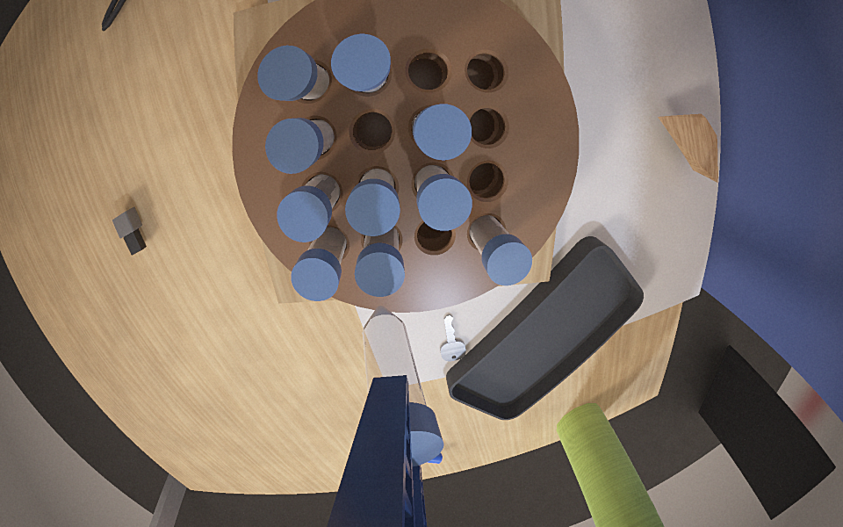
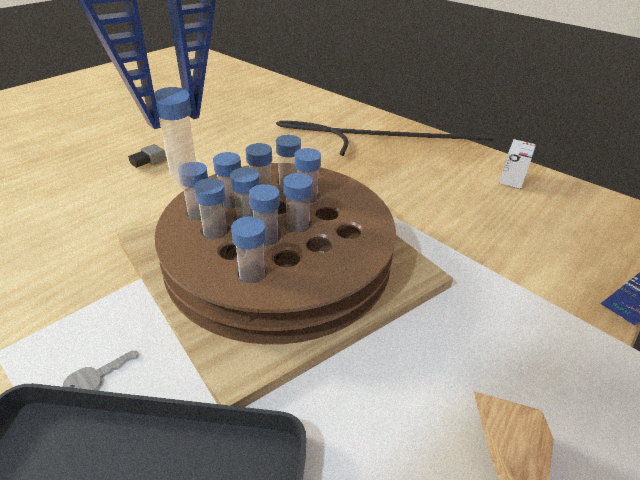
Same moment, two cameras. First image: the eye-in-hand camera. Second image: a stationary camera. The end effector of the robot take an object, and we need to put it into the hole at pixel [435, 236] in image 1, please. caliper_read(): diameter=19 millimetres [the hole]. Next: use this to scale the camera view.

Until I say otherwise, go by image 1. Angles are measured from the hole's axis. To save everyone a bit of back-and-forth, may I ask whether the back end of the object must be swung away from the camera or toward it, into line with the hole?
Toward
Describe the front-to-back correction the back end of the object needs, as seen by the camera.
Leaning toward the camera
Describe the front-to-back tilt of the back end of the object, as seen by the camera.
Leaning away from the camera
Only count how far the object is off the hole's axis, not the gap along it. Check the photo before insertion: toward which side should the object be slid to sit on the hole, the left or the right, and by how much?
The right, 30 mm
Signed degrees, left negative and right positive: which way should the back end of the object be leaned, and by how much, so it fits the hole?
-6.1°
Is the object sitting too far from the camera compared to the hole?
Yes
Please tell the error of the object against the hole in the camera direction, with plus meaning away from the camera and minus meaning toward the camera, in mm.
+14 mm
